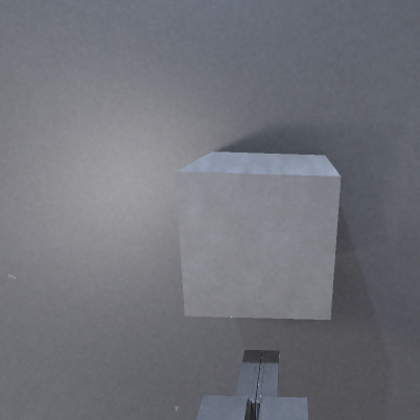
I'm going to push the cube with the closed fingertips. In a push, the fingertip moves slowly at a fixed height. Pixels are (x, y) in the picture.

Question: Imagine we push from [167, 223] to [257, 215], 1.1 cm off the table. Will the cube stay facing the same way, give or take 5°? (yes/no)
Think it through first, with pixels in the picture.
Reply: In the picture, it goes mostly right.
The center of mass is at [264, 225]. Projected to the push's height, it's at [266, 214].
The push's line passes through the center of mass.
Pushing right, through the center of mass, slides it with almost no turn.
Answer: yes
